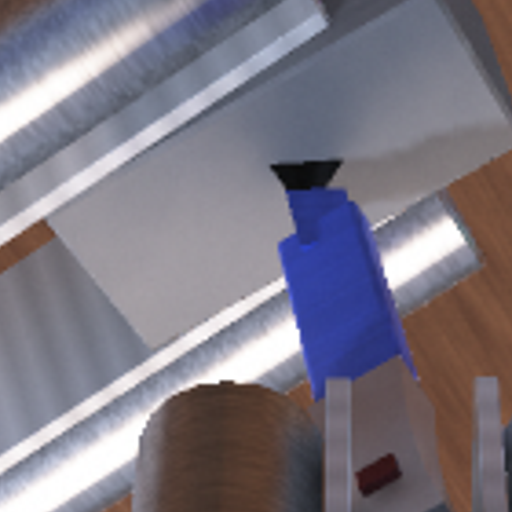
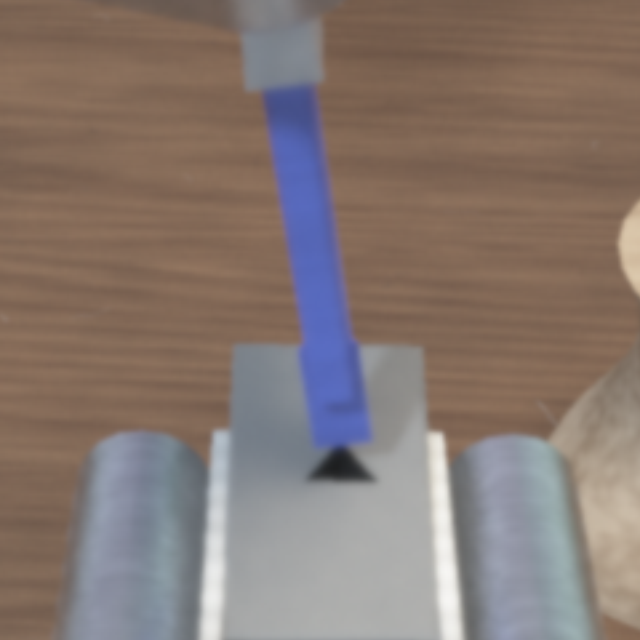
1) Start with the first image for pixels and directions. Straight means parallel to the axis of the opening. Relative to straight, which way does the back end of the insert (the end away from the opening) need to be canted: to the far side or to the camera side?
Far side

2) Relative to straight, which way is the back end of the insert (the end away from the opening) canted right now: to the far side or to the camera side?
Camera side

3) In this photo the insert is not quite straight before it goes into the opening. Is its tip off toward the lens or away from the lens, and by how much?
Away from the lens, 9°
